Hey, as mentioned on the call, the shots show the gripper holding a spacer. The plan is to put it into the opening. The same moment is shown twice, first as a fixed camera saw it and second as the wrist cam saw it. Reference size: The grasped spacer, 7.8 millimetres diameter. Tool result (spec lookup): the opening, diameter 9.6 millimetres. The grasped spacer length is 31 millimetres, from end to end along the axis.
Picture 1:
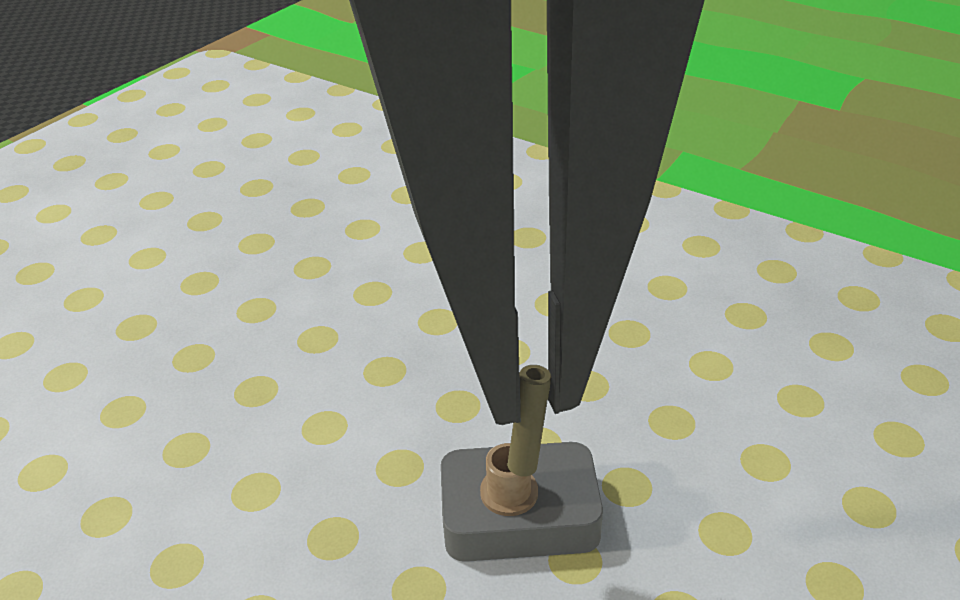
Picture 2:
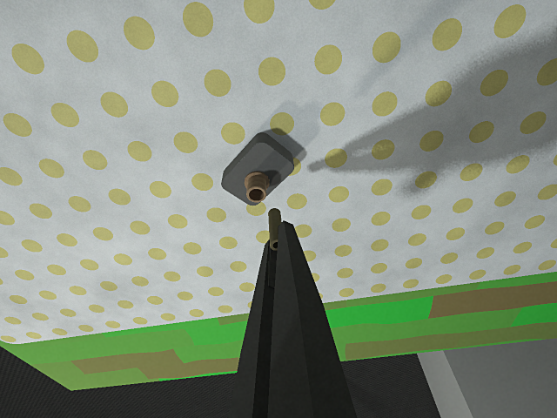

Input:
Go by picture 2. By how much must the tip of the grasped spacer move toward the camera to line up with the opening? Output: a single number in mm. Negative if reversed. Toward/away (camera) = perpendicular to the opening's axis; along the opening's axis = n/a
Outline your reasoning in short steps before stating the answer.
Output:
Picture 2: leading end at [274, 213], opening at [256, 194]
Picture 1: leading end at [522, 465], opening at [508, 459]
Let g be the gap along the axis, d the offset away from picture 2's camera, and s the offset to the right in picture 2
s ≈ 11.3 mm
In picture 2 it looks 11.0 mm out along the axis: 0.6 g + 0.8 d - 0.04 s = 11.0
In picture 1 it looks -1.8 mm out along the axis: 0.65 g - 0.52 d - 0.55 s = -1.8
Solving: g = 11.4 mm, d = 5.8 mm
Answer: 5.8

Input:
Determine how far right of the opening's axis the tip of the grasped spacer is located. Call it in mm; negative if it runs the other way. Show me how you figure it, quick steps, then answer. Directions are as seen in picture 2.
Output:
Leading end at [274, 213], opening at [256, 194]
Gap along the axis ≈ 11.3 mm
Pushed straight in, it lands at [274, 202]
Its miss has a component of 17.6 px right
Scale that way ≈ 1.56 px/mm
Offset = 17.6 / 1.56 = 11.3 mm
Answer: 11.3

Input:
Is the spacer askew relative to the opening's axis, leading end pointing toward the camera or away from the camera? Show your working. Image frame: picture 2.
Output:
Leading end at [274, 213]
30 mm back along its center line: [277, 244]
If it were straight, that would be at [275, 249]
The difference has a component of 5.0 px toward the camera
At about 1.28 px/mm, that's 5.0 / 1.28 = 3.9 mm
Its rear end leans asin(3.9 / 30) = 7° that way, so its leading end points away from the camera
Answer: away

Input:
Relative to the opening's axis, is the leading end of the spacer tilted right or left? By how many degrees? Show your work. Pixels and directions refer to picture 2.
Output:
Leading end at [274, 213]
30 mm back along its center line: [277, 244]
If it were straight, that would be at [275, 249]
The difference has a component of 1.2 px right
At about 1.85 px/mm, that's 1.2 / 1.85 = 0.6 mm
Its rear end leans asin(0.6 / 30) = 1° that way, so its leading end points left
Answer: 1° left
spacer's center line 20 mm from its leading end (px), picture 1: [530, 408]
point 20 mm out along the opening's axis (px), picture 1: [507, 409]
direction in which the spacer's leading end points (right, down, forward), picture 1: [-0.08, 0.82, 0.57]
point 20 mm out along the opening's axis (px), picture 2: [255, 215]
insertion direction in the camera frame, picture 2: [-0.03, -0.64, 0.77]
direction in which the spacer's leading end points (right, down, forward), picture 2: [-0.06, -0.53, 0.84]
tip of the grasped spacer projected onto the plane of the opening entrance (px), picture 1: [522, 493]
